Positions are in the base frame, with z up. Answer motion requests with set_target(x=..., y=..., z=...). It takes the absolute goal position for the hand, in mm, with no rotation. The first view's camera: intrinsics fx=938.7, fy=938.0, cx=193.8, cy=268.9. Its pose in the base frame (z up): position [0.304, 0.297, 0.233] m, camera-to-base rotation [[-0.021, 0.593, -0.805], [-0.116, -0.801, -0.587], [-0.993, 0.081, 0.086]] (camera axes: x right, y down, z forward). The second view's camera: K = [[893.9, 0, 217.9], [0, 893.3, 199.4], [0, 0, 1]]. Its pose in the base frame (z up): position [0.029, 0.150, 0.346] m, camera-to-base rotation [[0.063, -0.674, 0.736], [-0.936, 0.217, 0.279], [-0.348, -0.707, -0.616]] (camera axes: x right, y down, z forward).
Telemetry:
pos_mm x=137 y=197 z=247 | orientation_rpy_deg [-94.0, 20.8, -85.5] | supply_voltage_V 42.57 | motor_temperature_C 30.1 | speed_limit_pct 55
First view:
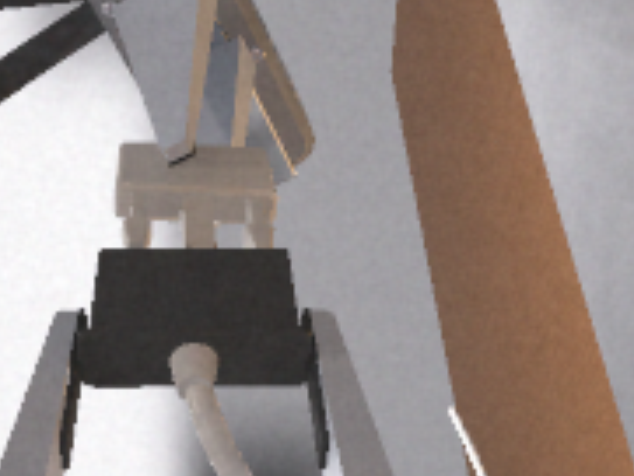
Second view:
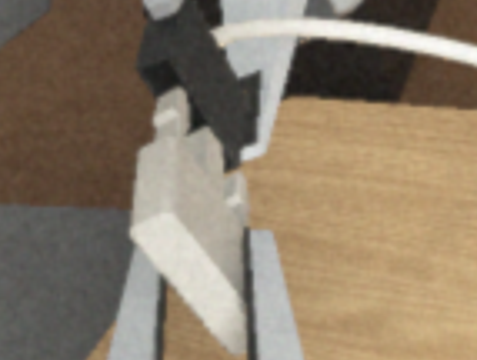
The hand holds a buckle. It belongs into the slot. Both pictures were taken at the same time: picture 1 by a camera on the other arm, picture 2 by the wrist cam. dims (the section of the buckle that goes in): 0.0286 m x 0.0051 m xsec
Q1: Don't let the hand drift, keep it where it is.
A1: set_target(x=137, y=197, z=247)
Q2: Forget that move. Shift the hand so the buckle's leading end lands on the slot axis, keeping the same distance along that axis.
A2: set_target(x=137, y=201, z=248)
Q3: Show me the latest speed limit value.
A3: 55%
